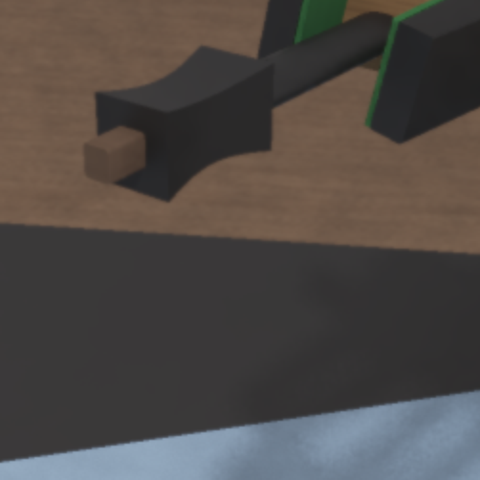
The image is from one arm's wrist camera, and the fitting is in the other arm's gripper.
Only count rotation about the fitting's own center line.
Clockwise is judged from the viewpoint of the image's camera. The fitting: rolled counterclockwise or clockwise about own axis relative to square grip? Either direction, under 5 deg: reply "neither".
counterclockwise

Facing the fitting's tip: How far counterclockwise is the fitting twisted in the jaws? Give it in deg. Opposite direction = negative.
13

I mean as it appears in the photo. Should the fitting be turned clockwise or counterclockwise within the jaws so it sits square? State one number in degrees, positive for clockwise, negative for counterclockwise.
13
